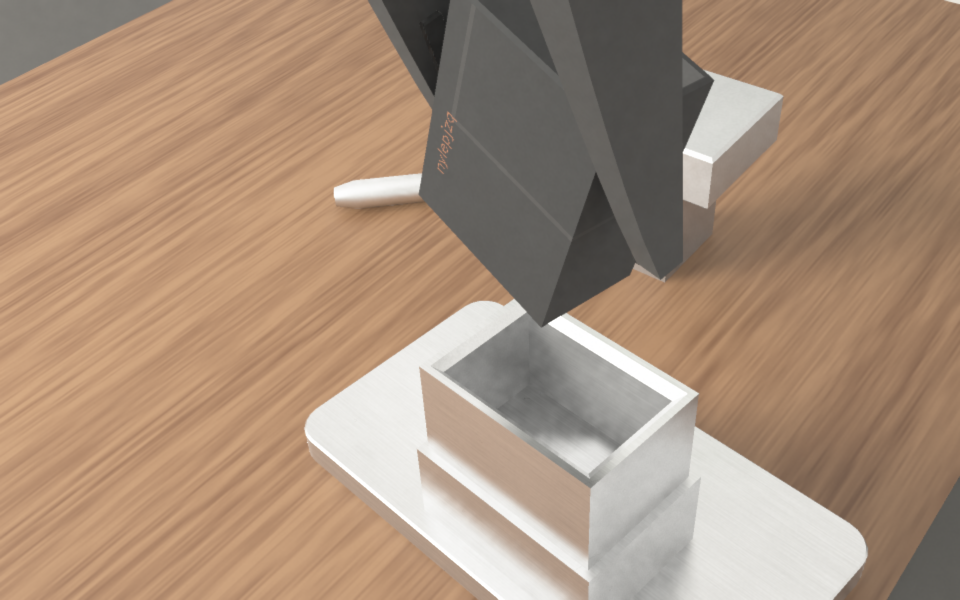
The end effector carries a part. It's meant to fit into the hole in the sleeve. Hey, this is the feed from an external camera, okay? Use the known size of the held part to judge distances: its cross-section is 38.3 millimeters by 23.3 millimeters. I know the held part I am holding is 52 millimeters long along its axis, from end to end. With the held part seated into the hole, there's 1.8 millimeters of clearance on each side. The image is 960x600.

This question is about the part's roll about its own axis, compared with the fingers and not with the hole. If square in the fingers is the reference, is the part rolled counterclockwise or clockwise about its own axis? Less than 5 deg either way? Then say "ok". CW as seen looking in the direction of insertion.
ok
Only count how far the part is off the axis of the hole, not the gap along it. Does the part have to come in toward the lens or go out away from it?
in
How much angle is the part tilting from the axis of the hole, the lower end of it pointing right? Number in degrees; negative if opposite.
-12
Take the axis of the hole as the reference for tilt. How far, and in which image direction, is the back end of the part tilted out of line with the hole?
12° to the right
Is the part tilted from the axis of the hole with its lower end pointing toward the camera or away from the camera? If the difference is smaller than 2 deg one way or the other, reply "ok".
Away
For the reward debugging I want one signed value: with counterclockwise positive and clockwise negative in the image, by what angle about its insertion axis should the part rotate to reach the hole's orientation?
5°
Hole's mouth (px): [555, 379]
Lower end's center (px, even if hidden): [522, 236]
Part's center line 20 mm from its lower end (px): [542, 167]
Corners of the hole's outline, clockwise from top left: [443, 365], [528, 304], [673, 394], [588, 467]
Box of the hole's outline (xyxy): [443, 304, 673, 467]
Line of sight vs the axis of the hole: 44 deg
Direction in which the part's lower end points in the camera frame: [-0.15, 0.59, 0.79]
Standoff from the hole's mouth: 33.9 mm
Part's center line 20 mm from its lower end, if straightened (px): [520, 152]
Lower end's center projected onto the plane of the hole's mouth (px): [525, 359]
